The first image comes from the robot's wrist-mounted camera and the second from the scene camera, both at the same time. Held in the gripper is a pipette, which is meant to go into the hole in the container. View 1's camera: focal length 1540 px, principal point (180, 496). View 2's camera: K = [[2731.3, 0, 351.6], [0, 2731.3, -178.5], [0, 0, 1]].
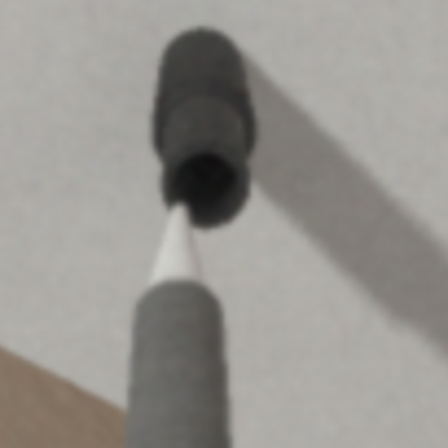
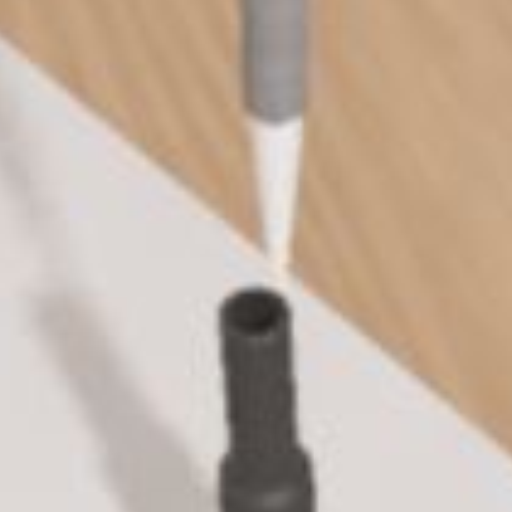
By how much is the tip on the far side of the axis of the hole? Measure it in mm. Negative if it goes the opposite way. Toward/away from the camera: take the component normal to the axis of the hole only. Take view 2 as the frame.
0.8

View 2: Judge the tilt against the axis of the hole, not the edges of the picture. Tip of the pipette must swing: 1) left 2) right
2

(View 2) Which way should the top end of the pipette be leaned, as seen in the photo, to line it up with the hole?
Left

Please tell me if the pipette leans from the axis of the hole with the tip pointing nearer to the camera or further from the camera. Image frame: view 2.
nearer

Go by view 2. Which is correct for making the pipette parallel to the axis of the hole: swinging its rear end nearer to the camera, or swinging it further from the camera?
nearer
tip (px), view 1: (179, 210)
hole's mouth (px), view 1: (205, 185)
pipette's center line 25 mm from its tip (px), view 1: (179, 273)
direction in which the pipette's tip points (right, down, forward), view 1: [0.00, -0.49, 0.87]
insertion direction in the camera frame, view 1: [0.01, -0.40, 0.92]
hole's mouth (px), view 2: (254, 312)
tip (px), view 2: (278, 287)
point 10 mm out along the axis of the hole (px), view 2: (251, 273)
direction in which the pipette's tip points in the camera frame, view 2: [0.00, 0.85, 0.53]
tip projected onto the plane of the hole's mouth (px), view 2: (279, 307)
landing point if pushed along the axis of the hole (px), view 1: (179, 202)

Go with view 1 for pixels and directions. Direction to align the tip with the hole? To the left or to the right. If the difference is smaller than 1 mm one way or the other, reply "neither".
right

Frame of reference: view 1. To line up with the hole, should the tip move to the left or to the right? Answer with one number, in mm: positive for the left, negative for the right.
-3.8
